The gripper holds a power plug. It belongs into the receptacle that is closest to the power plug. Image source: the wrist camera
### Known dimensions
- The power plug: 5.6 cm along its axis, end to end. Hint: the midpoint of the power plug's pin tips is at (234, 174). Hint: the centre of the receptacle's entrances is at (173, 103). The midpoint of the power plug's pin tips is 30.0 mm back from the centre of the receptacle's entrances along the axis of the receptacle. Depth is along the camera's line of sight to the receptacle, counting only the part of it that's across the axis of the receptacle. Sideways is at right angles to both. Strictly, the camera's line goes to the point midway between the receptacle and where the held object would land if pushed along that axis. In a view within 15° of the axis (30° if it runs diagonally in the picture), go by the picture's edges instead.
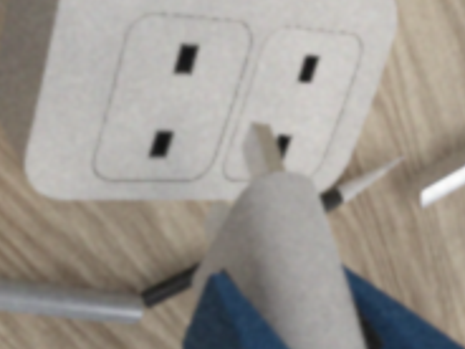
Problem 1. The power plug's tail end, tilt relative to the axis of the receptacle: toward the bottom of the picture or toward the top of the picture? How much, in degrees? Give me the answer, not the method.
Down, 17.8 degrees

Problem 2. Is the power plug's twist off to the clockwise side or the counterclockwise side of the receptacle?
counterclockwise

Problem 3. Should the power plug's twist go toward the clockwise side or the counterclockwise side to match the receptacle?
clockwise

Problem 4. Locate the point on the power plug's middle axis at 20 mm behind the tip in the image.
(255, 252)

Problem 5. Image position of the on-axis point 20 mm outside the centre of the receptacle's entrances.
(212, 148)

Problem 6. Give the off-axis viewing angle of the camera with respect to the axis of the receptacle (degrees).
39.8 degrees

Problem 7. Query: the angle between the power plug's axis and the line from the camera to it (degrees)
48.0 degrees

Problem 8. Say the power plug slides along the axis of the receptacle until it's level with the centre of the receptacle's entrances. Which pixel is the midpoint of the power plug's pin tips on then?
(174, 102)
